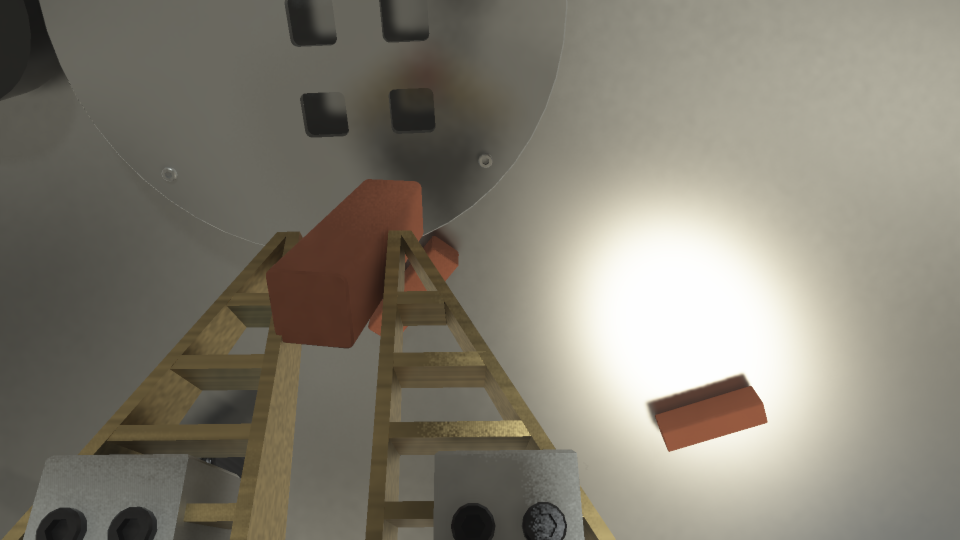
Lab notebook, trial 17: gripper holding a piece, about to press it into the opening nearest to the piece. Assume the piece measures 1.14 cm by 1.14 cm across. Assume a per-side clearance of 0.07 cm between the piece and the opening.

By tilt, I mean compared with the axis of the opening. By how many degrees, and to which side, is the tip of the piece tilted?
10° to the right
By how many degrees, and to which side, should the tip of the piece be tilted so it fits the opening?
10° to the left
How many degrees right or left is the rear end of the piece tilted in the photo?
10° left.
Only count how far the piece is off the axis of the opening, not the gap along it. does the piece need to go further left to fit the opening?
yes
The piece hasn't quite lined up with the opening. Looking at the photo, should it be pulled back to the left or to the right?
It should be pulled back to the left.
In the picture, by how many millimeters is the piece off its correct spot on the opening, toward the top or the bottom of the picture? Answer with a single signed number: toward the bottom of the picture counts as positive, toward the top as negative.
+3.6 mm
